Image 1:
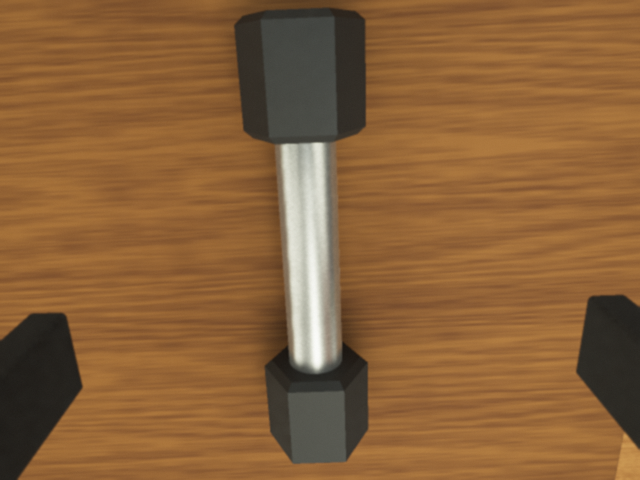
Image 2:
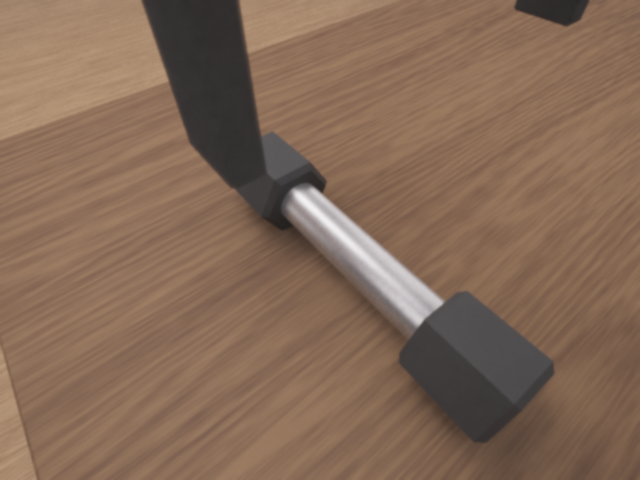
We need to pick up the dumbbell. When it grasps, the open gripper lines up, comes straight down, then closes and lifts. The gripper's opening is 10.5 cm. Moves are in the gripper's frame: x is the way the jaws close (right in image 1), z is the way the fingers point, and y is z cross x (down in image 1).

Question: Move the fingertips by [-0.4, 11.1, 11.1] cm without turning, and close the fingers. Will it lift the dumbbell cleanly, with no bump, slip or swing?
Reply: No

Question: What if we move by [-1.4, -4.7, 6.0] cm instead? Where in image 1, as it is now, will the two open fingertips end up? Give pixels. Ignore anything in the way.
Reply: [89, 97] and [452, 85]

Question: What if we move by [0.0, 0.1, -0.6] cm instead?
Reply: [63, 370] and [594, 353]
